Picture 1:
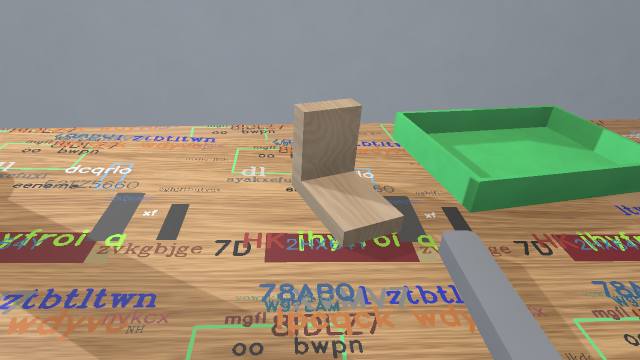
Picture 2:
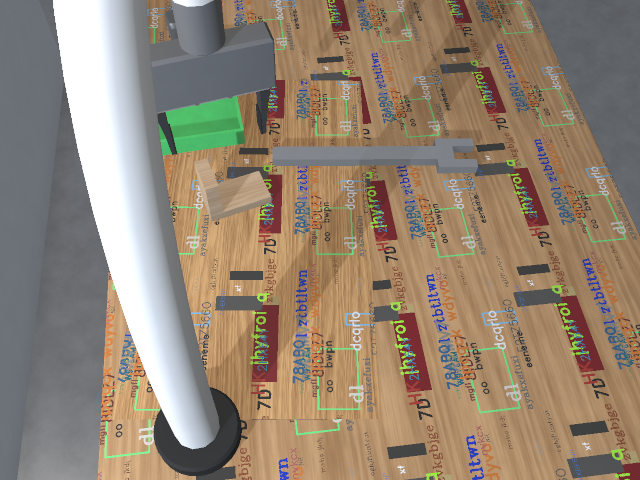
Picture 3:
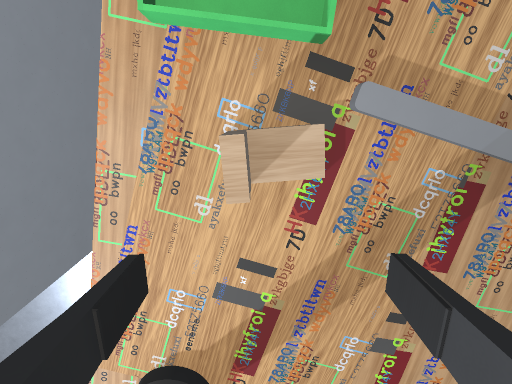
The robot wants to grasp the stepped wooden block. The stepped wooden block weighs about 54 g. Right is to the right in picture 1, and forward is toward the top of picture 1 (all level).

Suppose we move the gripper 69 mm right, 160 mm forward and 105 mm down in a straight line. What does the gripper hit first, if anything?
Nothing
